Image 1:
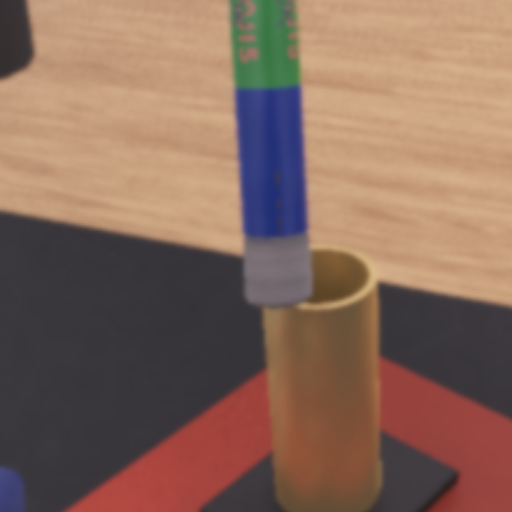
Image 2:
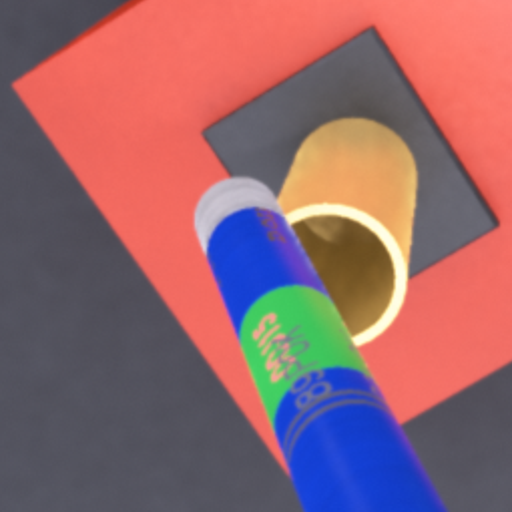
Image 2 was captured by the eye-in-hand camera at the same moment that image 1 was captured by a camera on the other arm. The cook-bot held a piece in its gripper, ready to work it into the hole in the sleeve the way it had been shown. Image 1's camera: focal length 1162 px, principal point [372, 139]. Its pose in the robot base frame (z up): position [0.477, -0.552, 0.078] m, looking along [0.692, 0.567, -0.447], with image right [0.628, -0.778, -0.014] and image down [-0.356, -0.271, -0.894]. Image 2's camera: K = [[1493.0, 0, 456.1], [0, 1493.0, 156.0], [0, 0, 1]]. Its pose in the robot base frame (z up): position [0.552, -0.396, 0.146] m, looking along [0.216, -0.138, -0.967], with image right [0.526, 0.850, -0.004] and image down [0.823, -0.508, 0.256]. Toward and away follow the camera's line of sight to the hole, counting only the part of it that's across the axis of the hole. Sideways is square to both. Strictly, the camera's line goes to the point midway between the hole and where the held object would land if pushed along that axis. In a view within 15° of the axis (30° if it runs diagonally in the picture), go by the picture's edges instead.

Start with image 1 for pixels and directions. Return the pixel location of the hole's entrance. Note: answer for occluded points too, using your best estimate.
[319, 275]
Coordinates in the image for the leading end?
[279, 301]
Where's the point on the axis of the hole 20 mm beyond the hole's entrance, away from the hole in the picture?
[314, 168]
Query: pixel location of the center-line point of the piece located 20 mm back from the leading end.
[272, 172]
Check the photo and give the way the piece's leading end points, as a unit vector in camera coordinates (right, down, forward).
[0.04, 0.99, 0.15]
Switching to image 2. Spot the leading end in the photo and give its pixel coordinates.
[235, 214]
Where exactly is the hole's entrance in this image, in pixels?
[328, 278]
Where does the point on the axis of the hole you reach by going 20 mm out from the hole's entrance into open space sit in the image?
[313, 338]
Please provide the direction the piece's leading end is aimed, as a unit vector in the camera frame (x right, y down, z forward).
[-0.30, -0.32, 0.90]
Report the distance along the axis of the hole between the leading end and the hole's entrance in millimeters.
4 mm
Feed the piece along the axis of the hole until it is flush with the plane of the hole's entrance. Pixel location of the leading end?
[240, 204]
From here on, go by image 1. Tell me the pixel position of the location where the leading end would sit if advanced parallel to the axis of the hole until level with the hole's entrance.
[280, 322]
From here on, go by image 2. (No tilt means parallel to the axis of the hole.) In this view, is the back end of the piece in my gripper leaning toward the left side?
No
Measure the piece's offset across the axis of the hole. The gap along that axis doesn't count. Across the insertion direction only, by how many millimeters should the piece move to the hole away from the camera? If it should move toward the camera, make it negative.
+5 mm
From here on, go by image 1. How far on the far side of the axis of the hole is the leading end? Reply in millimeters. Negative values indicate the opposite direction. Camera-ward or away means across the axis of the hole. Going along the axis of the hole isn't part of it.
-13
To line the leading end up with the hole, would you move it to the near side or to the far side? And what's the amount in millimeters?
13 mm to the far side
